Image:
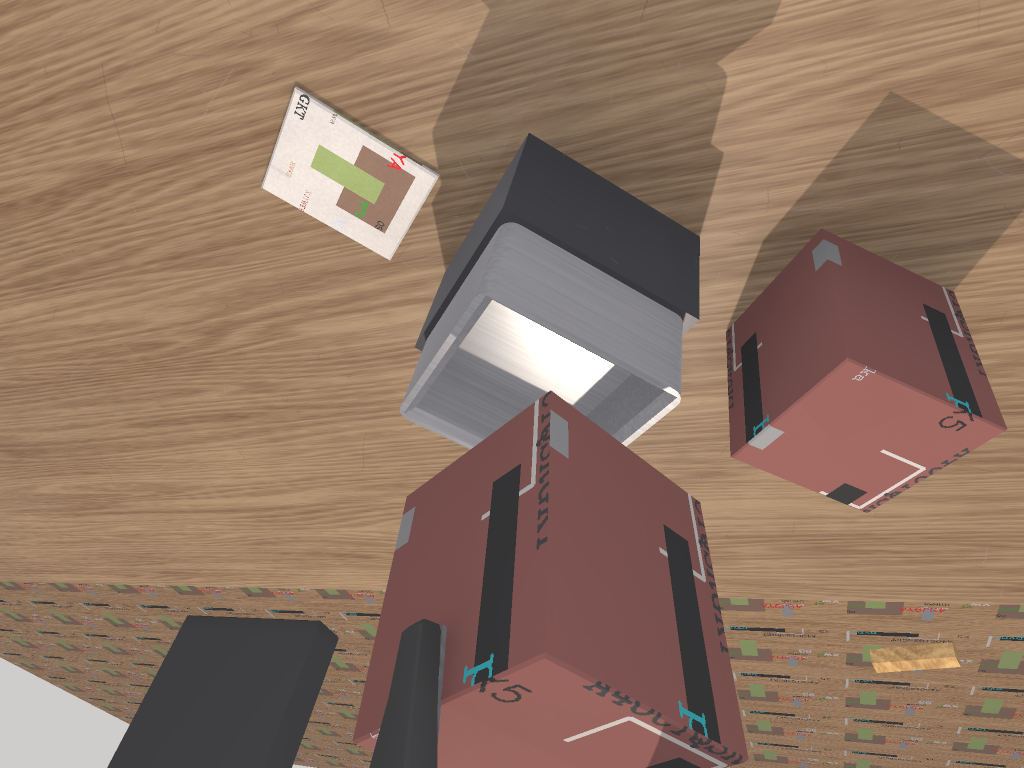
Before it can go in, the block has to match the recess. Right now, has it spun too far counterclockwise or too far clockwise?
clockwise
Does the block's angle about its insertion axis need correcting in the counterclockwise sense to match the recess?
Yes.
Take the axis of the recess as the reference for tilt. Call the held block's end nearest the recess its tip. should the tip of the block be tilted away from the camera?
no
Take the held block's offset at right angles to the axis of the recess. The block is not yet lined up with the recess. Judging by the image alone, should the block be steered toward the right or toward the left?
Toward the left
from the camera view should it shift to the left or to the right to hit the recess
to the left
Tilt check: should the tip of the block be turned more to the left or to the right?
right
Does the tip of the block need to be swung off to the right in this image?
Yes.
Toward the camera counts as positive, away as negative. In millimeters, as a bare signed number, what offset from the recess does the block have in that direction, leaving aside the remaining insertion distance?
3.5
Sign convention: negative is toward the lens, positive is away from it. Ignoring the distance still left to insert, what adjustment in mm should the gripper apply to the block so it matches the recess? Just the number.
3.5
